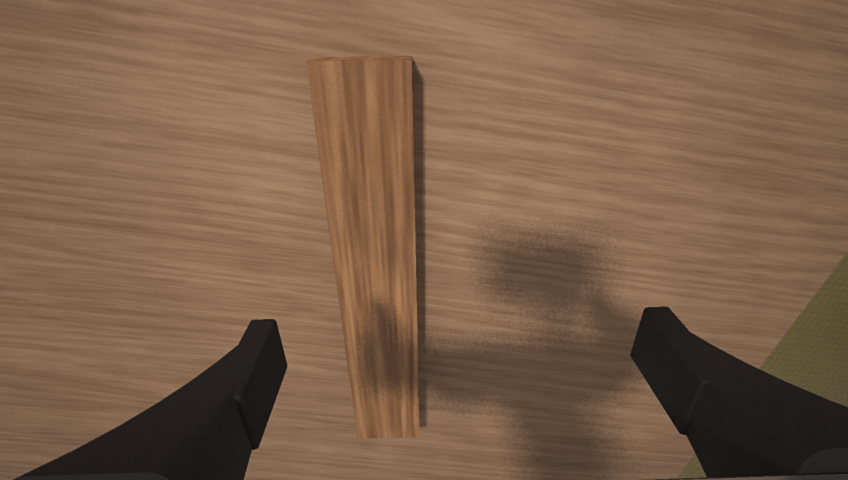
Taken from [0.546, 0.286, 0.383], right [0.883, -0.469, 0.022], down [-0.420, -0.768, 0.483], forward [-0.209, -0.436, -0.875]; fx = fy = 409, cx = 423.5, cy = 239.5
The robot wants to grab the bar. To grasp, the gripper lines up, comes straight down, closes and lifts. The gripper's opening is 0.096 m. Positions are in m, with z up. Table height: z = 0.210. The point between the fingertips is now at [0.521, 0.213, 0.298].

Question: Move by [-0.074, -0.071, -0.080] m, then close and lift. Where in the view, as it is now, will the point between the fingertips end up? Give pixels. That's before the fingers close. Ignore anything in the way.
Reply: [380, 373]

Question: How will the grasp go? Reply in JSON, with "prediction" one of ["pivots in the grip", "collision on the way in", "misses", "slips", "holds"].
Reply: {"prediction": "holds"}

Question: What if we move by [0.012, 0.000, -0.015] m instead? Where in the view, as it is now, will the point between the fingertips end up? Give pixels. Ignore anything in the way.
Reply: [490, 287]

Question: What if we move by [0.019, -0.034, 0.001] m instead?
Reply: [566, 392]
